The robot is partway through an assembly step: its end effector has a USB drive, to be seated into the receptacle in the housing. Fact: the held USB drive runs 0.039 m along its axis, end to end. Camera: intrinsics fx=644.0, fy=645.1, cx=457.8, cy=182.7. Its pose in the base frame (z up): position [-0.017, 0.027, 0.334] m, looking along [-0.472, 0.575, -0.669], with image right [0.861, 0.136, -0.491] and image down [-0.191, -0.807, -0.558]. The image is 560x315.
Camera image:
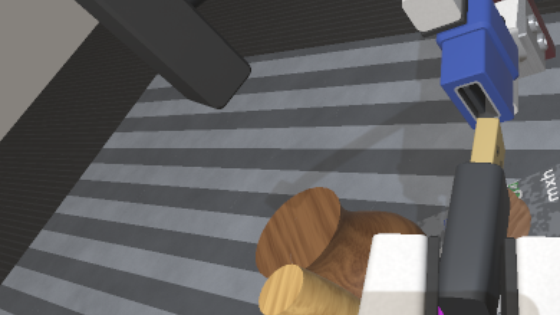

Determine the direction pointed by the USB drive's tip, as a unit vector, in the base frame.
[0.06, 0.99, 0.09]

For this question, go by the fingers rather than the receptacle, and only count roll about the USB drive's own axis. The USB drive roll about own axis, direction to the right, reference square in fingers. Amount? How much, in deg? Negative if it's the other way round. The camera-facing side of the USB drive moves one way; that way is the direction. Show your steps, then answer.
Across its tip, its midline runs from [481, 134] to [502, 134]
Square in the fingers, that would run from [481, 132] to [502, 135]
So it's rolled about 11° to the left
Final answer: -11

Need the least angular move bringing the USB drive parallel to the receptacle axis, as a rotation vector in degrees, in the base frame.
[0, -1, 8]

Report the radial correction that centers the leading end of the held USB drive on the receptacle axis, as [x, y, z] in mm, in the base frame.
[-6.9, 0.0, -6.4]

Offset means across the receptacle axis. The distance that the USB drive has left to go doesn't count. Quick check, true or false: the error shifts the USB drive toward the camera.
True

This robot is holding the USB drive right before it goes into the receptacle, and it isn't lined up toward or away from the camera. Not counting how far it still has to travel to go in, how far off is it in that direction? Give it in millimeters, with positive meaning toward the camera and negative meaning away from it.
+8.9 mm

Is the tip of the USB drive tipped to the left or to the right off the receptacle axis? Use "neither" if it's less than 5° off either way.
Right

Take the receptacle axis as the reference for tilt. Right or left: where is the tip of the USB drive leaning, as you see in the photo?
right

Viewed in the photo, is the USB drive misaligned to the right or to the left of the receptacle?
Right

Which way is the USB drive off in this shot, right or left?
It's off to the right.

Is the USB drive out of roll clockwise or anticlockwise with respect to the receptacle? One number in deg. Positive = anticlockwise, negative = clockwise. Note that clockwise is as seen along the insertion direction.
-16

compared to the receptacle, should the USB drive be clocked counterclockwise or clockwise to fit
counterclockwise

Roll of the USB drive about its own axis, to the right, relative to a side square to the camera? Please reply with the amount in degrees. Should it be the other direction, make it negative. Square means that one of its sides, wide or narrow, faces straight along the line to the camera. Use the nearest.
-12

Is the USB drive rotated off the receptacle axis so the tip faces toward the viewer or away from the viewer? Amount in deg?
4° toward

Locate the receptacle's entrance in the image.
[478, 102]

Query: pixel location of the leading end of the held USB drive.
[491, 134]

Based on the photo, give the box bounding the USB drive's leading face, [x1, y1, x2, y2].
[477, 116, 505, 150]

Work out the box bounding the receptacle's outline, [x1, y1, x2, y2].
[455, 82, 499, 121]

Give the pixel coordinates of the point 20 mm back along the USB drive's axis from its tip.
[479, 221]

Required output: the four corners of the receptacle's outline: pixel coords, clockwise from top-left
[455, 88], [477, 82], [499, 116], [478, 121]

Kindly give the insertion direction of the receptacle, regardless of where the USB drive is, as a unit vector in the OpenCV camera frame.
[0.03, -0.84, 0.55]

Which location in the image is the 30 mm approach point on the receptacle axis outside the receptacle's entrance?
[476, 214]

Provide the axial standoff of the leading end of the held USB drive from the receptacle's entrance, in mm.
16.0

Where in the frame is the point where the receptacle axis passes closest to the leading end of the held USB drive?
[477, 159]

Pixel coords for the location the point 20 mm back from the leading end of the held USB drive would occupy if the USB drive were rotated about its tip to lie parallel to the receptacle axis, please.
[492, 218]

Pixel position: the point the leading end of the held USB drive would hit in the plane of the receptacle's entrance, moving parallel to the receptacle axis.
[491, 76]
